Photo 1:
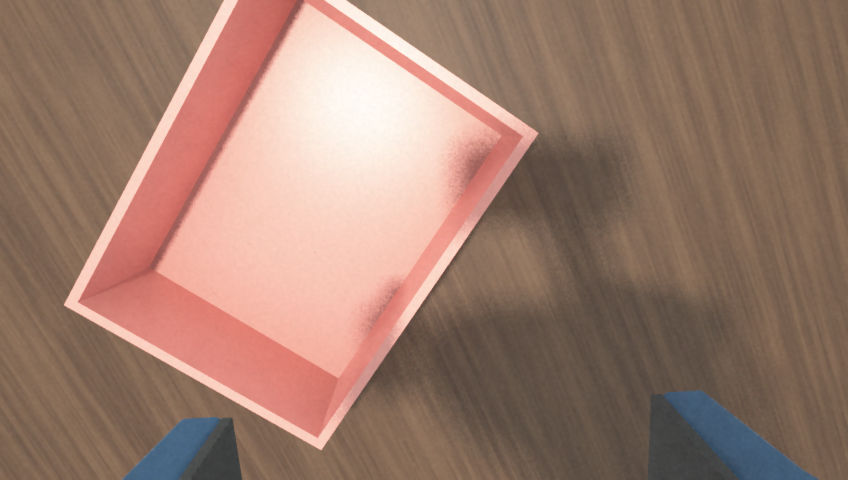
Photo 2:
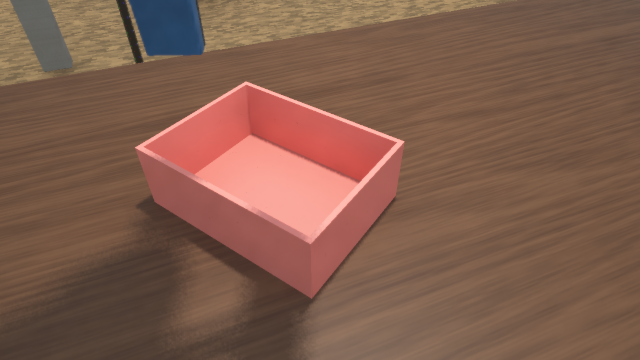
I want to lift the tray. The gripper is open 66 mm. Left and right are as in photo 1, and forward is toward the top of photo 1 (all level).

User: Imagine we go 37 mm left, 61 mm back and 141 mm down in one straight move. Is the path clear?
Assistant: No
